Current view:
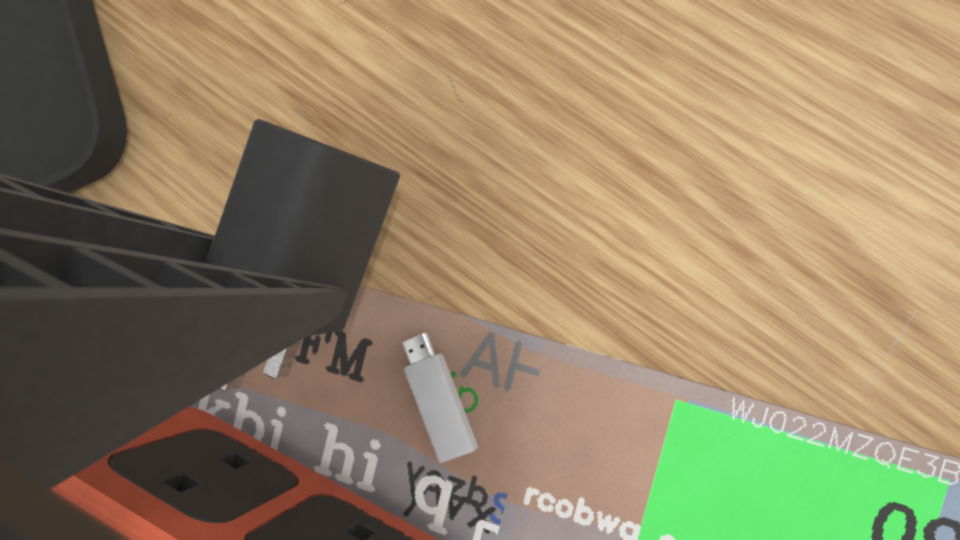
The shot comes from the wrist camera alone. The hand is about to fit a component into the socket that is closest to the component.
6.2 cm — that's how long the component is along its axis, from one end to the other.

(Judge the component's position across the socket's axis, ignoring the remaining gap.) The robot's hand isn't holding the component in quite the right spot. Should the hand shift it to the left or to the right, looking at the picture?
It should shift it to the left.
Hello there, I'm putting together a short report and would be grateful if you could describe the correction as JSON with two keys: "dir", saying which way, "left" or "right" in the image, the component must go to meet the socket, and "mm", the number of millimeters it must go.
{"dir": "left", "mm": 1.6}
